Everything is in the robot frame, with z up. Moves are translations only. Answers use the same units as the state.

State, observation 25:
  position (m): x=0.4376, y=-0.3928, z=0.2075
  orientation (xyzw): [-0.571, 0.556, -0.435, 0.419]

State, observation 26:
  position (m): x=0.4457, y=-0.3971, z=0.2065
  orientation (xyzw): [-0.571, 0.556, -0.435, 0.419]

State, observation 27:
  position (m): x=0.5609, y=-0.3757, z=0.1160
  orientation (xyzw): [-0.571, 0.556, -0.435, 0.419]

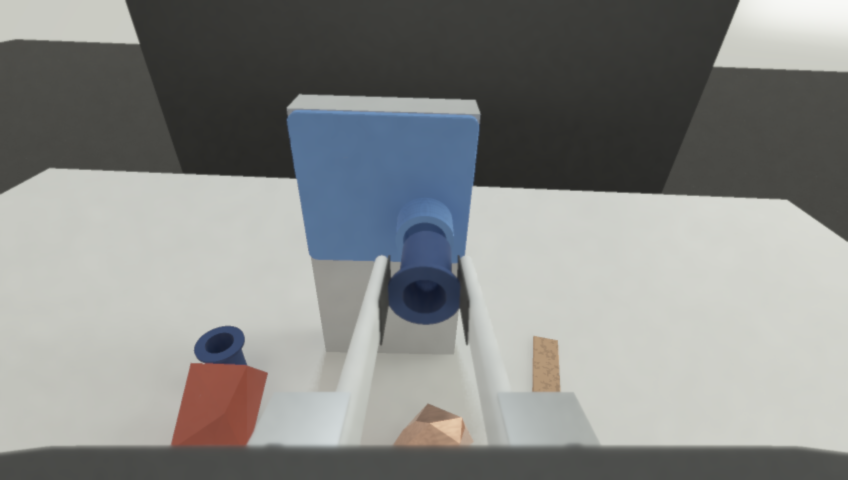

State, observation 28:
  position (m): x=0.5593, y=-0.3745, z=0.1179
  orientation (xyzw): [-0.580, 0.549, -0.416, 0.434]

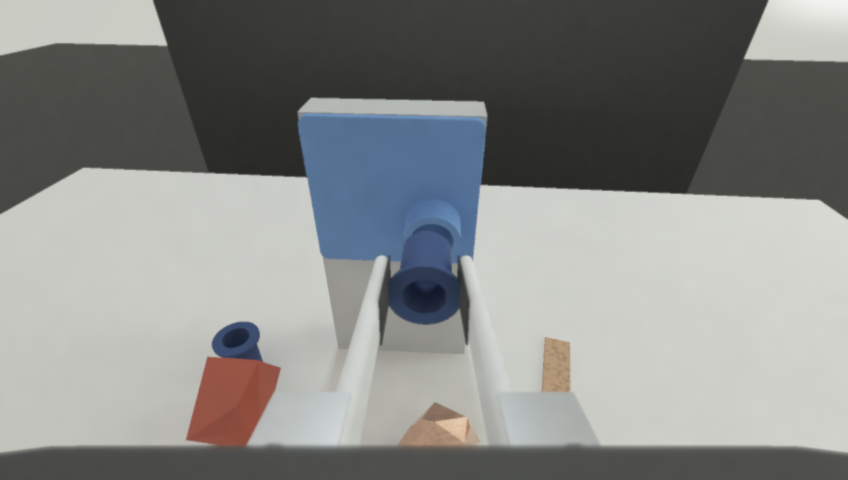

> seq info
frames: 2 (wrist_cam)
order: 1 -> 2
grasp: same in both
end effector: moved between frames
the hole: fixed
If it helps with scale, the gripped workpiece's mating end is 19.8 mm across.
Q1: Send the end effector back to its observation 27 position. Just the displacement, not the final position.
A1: x=0.0016, y=-0.0012, z=-0.0019
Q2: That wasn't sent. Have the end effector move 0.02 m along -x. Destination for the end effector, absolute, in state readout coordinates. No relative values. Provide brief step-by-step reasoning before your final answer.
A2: Now at x=0.5593, y=-0.3745, z=0.1179
Move by x=-0.0200, y=0.0000, z=0.0000
x: 0.5593 - 0.0200 = 0.5393
y: -0.3745 + 0.0000 = -0.3745
z: 0.1179 + 0.0000 = 0.1179
Answer: x=0.5393, y=-0.3745, z=0.1179
